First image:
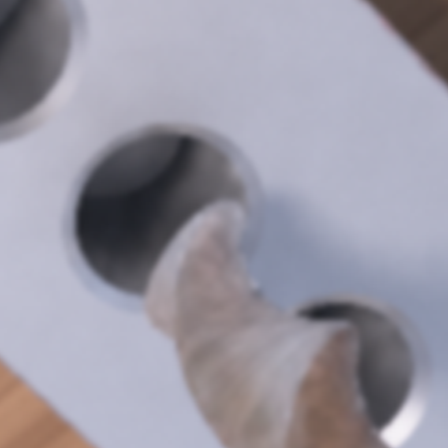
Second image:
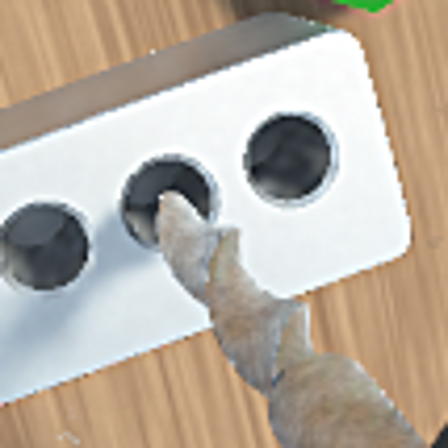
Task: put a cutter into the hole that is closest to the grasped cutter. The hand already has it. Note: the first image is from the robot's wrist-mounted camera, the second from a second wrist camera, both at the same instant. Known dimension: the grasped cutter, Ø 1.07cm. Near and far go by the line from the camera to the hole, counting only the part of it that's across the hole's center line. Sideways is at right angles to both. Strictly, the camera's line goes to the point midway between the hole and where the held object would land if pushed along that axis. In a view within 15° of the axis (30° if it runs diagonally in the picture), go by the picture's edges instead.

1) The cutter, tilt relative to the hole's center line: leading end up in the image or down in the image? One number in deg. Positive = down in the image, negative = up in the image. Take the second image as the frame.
-2.8
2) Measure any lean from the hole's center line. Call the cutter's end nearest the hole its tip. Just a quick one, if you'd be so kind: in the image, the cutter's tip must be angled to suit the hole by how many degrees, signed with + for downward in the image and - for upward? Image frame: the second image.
+2.8°
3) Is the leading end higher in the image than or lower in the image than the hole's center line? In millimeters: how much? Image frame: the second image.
0 mm
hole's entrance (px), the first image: x=163, y=220
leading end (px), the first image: x=194, y=264
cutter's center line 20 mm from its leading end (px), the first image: x=268, y=360
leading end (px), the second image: x=184, y=222
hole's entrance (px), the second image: x=170, y=204
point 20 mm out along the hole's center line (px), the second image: x=202, y=239
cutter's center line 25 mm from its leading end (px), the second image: x=230, y=283
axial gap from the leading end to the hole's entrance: 10 mm
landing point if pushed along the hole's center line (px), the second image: x=169, y=206
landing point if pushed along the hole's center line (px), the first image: x=168, y=221
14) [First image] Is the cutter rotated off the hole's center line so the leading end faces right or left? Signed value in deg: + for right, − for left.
-2.8
